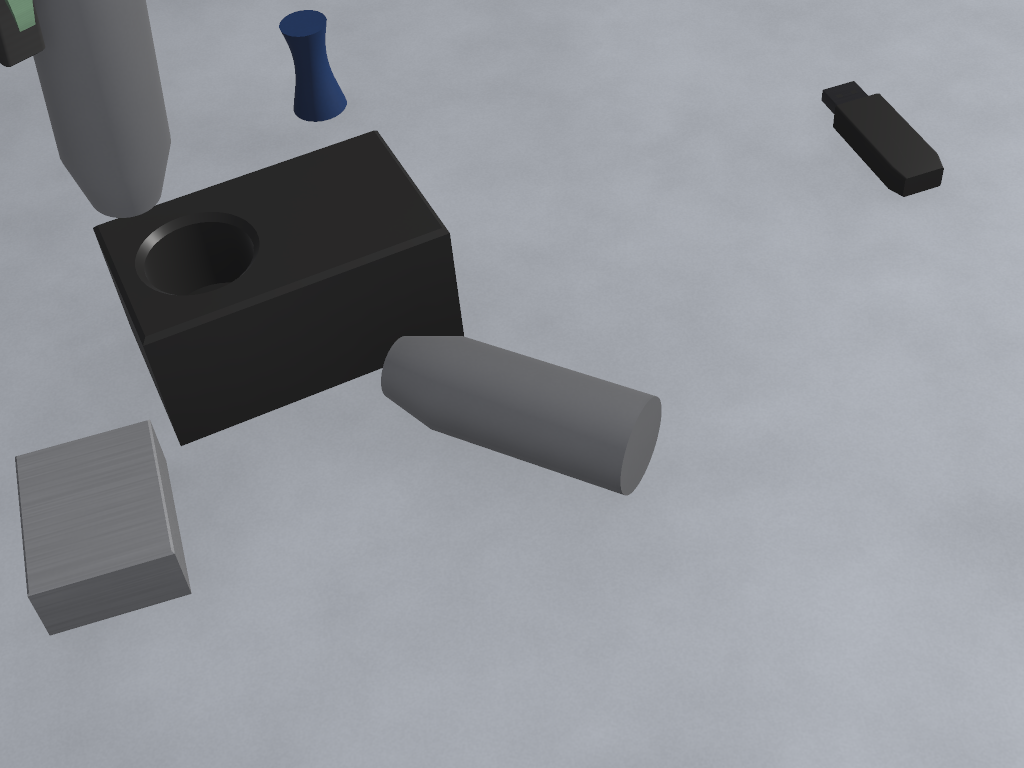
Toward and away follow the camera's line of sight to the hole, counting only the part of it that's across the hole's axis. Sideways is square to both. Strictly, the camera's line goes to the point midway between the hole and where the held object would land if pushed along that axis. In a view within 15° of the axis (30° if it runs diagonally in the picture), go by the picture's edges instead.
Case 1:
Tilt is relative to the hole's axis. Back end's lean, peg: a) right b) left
a

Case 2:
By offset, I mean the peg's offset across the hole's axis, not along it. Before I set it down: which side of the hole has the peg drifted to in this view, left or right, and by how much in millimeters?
Left, 12.7 millimeters

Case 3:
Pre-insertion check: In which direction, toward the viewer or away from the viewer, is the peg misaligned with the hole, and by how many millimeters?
Toward the viewer, 6.6 mm

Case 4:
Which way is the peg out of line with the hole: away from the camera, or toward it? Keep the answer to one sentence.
It is out of line toward the camera.

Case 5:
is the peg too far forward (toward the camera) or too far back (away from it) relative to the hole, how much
too far forward, 6.6 mm

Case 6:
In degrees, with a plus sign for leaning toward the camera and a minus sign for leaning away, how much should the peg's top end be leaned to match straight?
-5.1°
